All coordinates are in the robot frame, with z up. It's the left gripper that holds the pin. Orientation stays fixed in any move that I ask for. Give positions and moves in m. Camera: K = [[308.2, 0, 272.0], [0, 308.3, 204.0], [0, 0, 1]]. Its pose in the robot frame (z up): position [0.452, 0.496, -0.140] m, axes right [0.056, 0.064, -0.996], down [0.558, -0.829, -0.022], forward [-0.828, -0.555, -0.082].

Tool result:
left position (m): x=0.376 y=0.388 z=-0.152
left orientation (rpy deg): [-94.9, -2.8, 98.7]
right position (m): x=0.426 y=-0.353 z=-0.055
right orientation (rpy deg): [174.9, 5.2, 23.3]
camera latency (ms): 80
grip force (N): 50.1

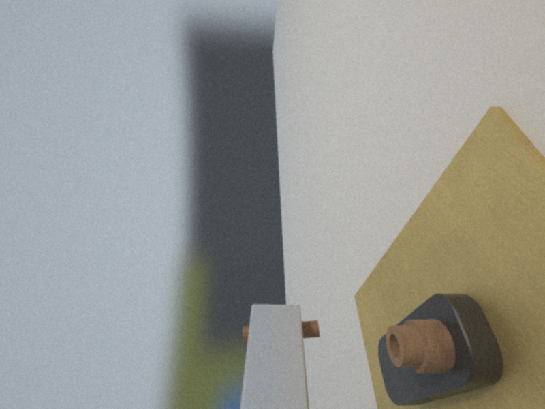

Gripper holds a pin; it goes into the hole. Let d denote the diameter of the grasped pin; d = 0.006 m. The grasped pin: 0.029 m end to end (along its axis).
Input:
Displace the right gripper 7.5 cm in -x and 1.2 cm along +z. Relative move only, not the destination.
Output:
x=-0.075 y=0.000 z=0.012

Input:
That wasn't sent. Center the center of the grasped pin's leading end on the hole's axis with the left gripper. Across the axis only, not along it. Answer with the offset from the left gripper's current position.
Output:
x=0.008 y=0.001 z=0.000

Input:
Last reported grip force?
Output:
50.1 N
